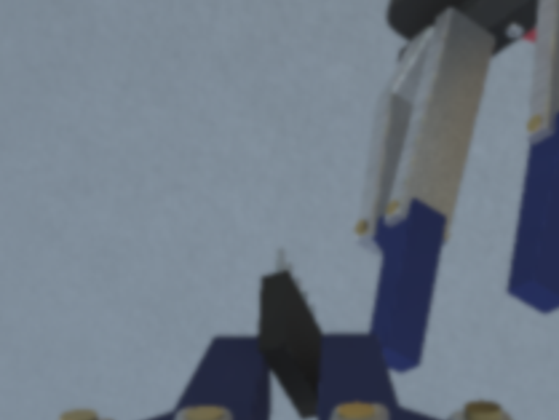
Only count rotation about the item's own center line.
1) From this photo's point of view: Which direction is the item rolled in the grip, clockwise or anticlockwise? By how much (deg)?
Anticlockwise, 18°
